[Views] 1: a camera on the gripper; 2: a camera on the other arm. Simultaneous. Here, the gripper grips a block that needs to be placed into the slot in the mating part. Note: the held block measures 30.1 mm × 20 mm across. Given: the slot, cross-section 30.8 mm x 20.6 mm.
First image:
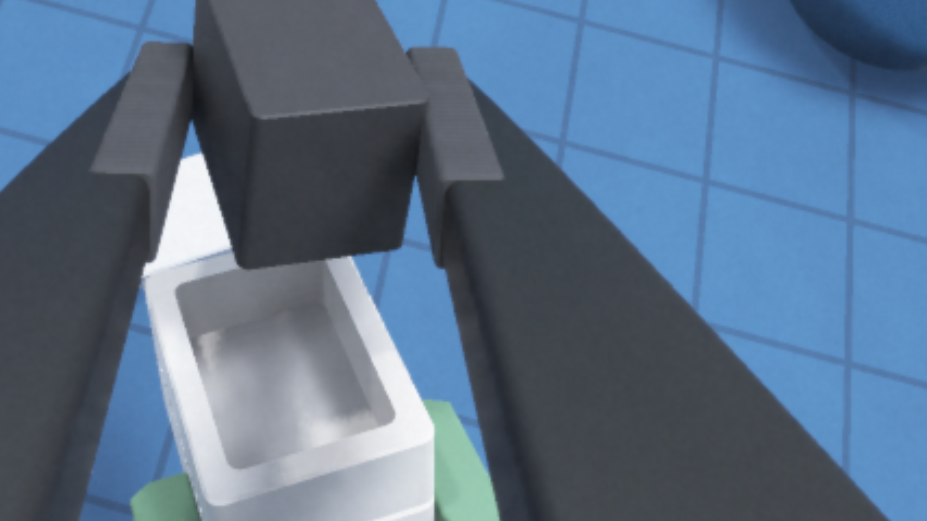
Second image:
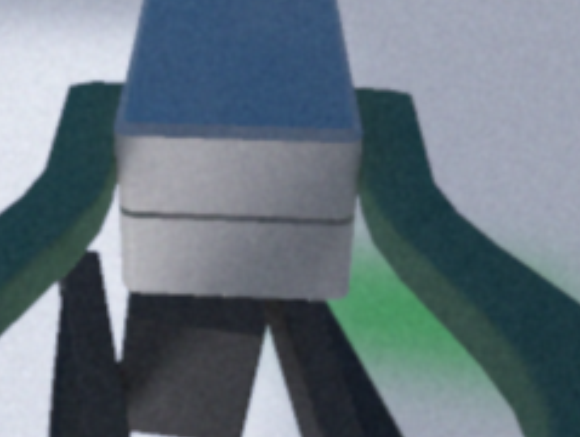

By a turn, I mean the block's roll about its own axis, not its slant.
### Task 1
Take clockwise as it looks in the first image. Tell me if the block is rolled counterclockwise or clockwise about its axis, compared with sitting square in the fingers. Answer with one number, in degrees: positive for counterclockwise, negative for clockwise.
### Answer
16
